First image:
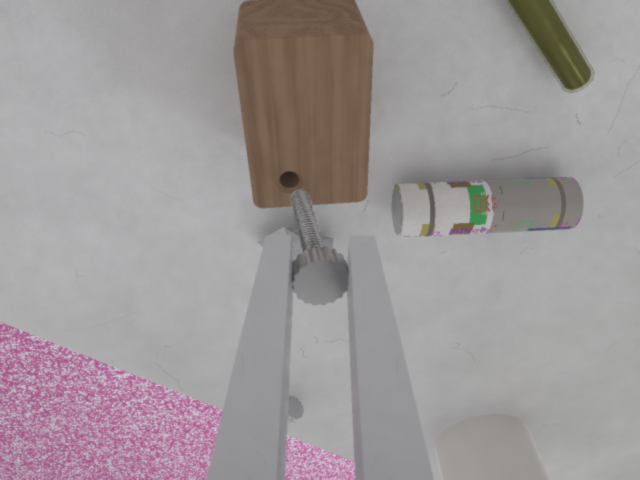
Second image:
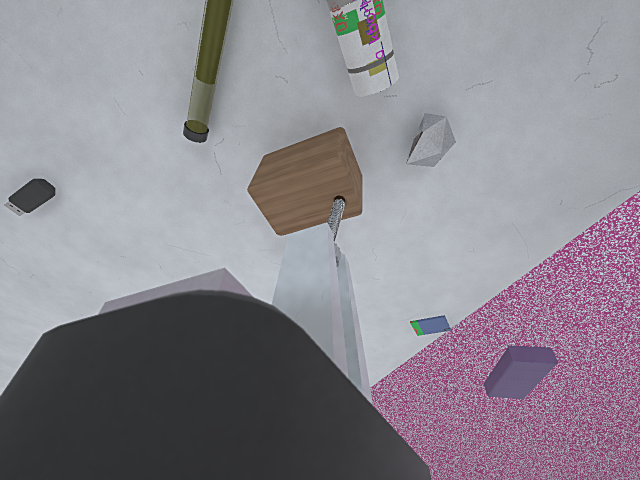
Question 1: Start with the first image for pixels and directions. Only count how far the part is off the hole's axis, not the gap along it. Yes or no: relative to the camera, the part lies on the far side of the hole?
Yes

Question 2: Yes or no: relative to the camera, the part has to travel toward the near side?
Yes

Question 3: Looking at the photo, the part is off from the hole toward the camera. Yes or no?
No

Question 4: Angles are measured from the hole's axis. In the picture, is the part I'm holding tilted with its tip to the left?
Yes

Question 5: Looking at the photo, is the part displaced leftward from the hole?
No

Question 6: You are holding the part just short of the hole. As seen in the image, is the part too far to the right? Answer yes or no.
Yes

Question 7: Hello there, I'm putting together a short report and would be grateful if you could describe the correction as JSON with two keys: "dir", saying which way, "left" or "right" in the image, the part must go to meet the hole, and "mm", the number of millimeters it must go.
{"dir": "left", "mm": 2.9}

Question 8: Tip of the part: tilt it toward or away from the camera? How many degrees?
Toward, 5°

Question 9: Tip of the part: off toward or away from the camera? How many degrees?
Away, 5°

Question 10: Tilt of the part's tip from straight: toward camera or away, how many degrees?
Away, 5°
